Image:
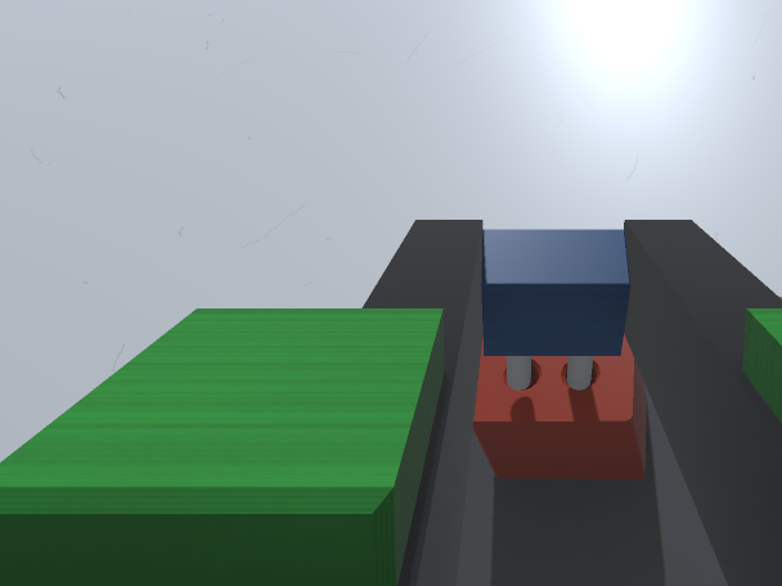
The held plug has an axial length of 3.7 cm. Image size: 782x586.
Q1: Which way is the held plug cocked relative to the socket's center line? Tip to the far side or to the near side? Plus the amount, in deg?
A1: 1° to the near side

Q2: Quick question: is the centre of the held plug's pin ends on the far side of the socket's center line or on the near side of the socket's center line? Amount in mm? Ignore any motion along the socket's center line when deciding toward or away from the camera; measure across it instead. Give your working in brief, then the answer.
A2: Tip at (548, 380), socket at (551, 374)
Gap along the axis ≈ 1.8 mm
Pushed straight in, it lands at (550, 385)
Its miss has a component of 10.2 px to the near side
Scale that way ≈ 4.2 px/mm
Offset = 10.2 / 4.2 = 2.4 mm
Final answer: 2.4 mm to the near side

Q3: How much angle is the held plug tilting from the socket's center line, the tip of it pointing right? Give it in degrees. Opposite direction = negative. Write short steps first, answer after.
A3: Tip at (548, 380)
30 mm back along its center line: (553, 282)
If it were straight, that would be at (519, 294)
The difference has a component of 35.8 px right
At about 5.67 px/mm, that's 35.8 / 5.67 = 6.3 mm
Its tail end leans asin(6.3 / 30) = 12° that way, so its tip points left
Final answer: -12

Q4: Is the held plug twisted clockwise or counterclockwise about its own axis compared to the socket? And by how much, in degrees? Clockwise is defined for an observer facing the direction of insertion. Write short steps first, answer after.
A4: Across its tip, its midline runs from (507, 380) to (589, 380)
Matched to the socket, that would run from (507, 376) to (589, 384)
So it's rolled about 6° counterclockwise
Final answer: 6° counterclockwise
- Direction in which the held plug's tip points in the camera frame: [0.00, 0.66, 0.75]
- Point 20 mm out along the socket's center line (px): (533, 319)
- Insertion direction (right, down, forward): [0.20, 0.60, 0.78]
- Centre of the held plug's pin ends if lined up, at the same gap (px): (549, 369)
